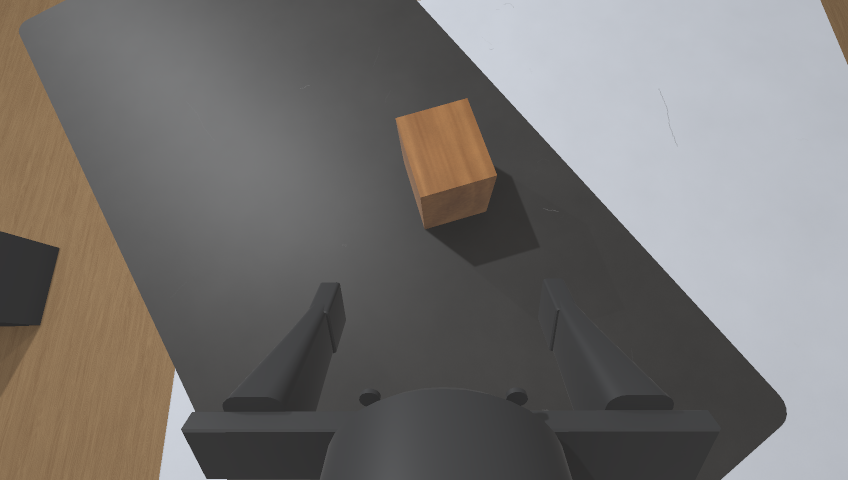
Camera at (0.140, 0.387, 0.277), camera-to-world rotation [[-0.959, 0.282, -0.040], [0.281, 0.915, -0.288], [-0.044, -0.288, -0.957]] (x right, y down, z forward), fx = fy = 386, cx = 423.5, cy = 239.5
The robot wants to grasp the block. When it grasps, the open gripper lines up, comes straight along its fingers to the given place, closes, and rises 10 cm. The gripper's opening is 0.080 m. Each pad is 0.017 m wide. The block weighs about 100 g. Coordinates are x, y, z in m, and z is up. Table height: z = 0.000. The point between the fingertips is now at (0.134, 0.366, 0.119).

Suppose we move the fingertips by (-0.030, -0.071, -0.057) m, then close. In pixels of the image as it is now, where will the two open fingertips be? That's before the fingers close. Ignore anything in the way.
(388, 189) and (520, 185)

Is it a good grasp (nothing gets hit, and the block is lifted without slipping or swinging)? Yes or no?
No

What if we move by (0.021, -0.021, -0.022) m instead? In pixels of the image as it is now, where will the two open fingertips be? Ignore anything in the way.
(303, 278) and (470, 275)

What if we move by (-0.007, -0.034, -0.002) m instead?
(341, 224) and (524, 220)

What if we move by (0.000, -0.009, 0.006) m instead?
(334, 279) and (535, 275)
